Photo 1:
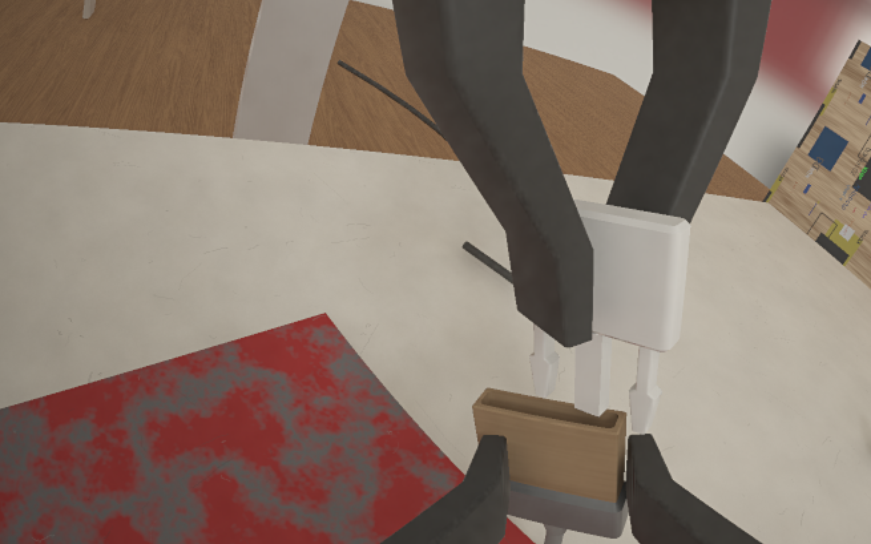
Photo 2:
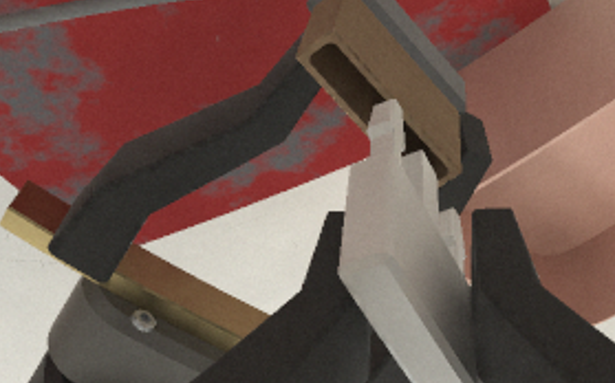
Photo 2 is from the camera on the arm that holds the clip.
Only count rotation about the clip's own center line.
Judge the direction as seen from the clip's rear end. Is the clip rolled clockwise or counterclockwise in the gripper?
Counterclockwise
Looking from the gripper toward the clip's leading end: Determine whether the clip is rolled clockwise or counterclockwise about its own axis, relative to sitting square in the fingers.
Counterclockwise
